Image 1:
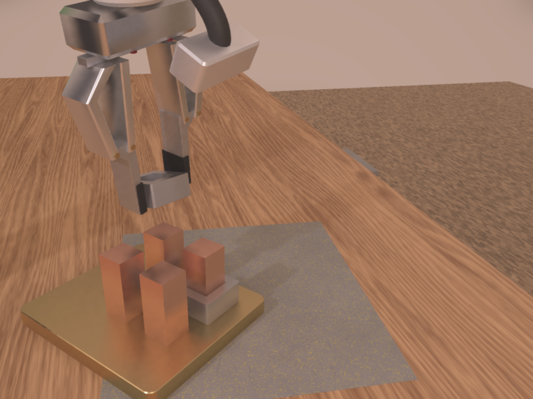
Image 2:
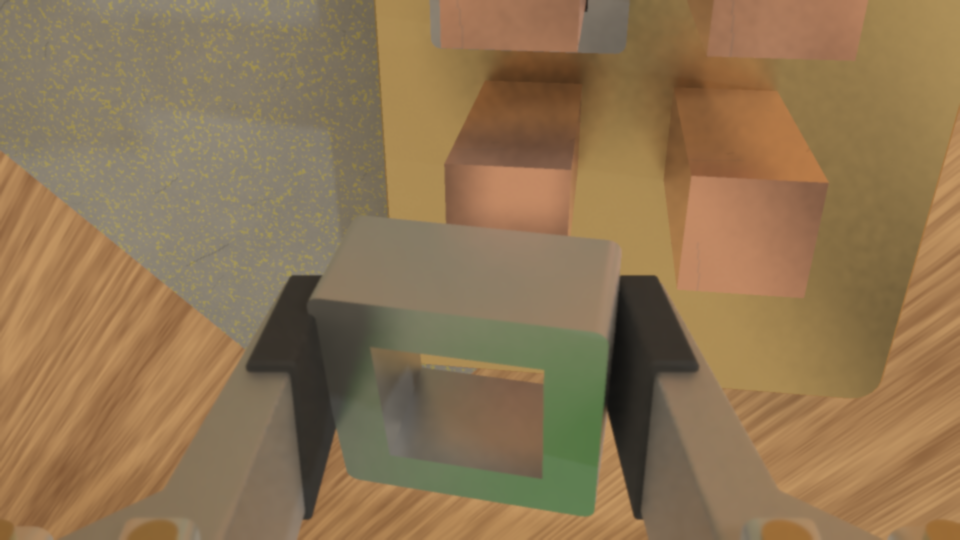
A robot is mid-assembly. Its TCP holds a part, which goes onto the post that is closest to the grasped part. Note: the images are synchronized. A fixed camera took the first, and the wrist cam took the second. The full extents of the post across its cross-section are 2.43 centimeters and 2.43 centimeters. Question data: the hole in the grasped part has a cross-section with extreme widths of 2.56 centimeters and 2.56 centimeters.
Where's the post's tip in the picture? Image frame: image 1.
(163, 230)
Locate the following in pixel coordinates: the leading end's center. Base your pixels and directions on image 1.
(156, 199)
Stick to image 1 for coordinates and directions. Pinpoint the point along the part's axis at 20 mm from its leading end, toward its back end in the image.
(152, 177)
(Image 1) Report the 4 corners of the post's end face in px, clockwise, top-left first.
(142, 232), (163, 221), (183, 229), (163, 240)
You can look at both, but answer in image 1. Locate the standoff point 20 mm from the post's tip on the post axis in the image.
(161, 210)
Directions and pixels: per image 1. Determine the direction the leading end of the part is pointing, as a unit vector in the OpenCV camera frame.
[0.10, 0.96, 0.26]
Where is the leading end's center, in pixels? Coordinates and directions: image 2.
(487, 325)
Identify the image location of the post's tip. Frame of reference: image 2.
(506, 224)
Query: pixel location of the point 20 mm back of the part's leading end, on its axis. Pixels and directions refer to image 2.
(460, 415)
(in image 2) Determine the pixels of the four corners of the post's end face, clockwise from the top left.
(444, 163), (571, 170), (565, 282), (447, 274)
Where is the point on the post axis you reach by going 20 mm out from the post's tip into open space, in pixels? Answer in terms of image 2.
(493, 273)
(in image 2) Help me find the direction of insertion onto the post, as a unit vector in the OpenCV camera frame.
[0.15, -0.48, 0.86]
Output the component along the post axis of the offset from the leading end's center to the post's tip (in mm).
28 mm
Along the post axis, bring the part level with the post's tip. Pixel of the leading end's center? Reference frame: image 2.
(506, 250)
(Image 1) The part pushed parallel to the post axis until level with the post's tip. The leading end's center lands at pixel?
(158, 229)
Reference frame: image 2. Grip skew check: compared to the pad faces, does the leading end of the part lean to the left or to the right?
right
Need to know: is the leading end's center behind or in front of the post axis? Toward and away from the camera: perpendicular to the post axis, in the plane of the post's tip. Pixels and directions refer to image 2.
behind
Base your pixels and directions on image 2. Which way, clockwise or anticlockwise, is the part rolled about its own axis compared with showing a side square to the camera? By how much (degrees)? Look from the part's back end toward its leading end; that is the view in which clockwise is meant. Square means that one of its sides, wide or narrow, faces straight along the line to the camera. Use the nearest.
anticlockwise, 14 degrees
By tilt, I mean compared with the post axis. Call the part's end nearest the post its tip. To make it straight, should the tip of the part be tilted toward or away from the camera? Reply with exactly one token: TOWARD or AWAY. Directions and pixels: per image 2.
AWAY
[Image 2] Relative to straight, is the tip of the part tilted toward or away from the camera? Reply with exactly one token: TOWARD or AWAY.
TOWARD
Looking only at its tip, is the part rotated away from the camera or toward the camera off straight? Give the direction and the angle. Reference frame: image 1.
Toward the camera, 12°
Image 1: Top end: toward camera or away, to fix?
toward
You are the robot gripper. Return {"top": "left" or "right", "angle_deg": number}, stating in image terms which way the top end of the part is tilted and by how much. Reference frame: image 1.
{"top": "left", "angle_deg": 5}
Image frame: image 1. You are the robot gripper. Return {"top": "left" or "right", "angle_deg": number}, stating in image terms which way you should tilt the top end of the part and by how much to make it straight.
{"top": "right", "angle_deg": 5}
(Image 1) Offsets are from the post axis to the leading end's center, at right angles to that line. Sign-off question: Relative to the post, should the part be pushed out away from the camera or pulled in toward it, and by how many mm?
In toward the camera, 4 mm
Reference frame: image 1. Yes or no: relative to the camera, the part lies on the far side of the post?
Yes
